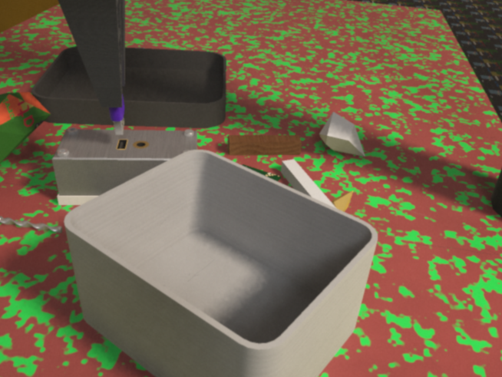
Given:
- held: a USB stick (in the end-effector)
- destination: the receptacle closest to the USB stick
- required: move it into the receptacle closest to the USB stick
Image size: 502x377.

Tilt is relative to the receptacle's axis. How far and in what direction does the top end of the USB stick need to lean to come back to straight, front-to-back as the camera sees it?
14° away from the camera
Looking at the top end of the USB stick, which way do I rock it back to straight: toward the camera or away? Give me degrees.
Away from the camera, 14°
